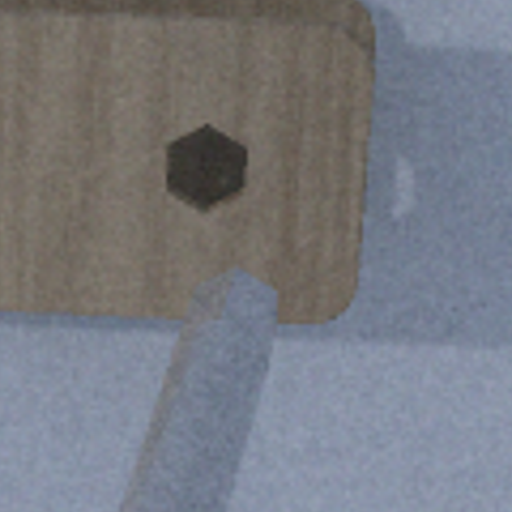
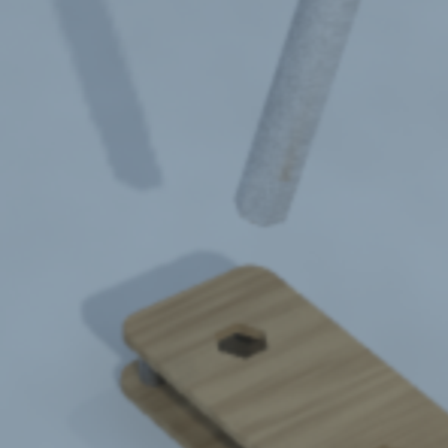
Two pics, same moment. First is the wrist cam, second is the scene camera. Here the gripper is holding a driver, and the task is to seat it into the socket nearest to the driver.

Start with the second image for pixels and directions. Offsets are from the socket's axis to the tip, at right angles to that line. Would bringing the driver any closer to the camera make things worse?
No

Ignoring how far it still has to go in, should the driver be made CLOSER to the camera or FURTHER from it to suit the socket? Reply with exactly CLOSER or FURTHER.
CLOSER

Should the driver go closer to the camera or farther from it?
Closer

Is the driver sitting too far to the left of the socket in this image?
No

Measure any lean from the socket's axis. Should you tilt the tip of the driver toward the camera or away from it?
away

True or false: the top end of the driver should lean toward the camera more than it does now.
True

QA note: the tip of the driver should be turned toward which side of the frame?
Right
